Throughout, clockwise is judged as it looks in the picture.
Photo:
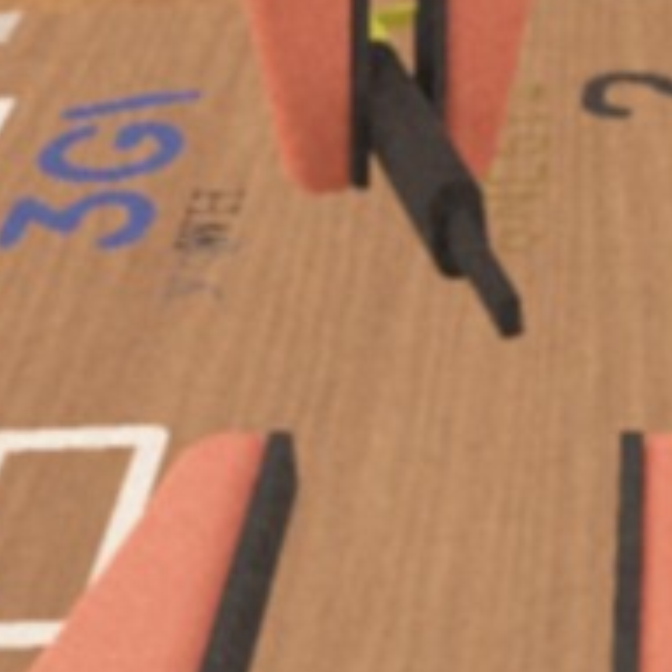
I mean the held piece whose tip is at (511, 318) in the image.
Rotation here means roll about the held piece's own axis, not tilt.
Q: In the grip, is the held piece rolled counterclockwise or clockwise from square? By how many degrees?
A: 14.1° counterclockwise
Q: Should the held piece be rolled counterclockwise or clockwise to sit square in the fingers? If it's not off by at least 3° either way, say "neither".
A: clockwise
